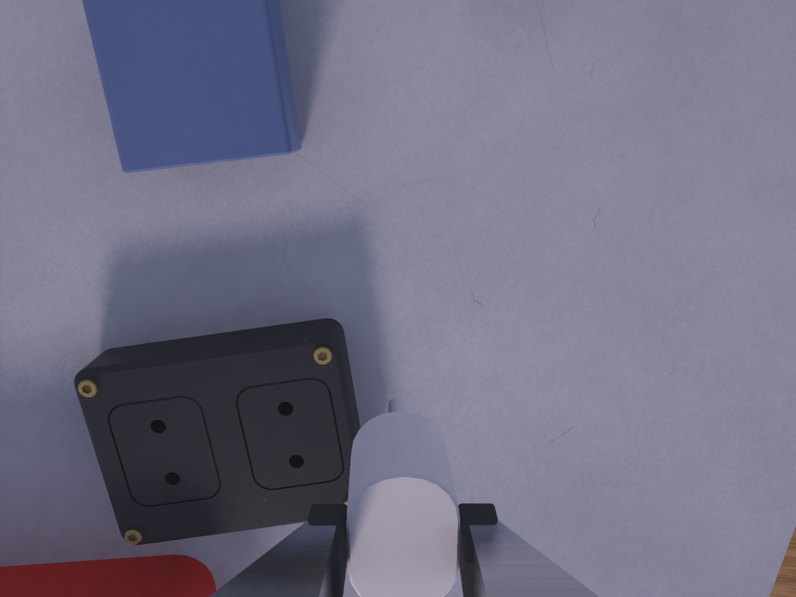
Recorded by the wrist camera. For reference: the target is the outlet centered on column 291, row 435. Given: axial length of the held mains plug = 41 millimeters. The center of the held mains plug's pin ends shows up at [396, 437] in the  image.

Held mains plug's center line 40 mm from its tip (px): [403, 543]
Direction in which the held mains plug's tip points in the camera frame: [-0.03, -0.30, 0.95]
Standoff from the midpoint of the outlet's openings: 3.48 cm
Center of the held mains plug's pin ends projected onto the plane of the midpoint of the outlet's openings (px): [393, 382]

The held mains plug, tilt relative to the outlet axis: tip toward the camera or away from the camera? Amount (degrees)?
Toward, 1°

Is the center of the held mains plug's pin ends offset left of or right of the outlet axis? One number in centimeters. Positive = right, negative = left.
+3.00

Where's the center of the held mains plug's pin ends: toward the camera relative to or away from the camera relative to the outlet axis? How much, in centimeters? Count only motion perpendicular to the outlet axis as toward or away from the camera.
Toward, 2.25 cm

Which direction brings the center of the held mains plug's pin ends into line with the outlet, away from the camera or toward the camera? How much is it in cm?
Away, 2.25 cm

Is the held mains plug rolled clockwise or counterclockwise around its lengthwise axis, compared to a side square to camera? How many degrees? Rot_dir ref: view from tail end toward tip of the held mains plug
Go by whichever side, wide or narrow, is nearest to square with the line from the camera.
Clockwise, 3°

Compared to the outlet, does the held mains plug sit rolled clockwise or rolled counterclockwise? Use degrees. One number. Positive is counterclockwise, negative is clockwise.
-7

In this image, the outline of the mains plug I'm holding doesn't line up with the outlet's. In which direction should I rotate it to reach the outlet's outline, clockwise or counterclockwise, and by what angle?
Counterclockwise, 7°.
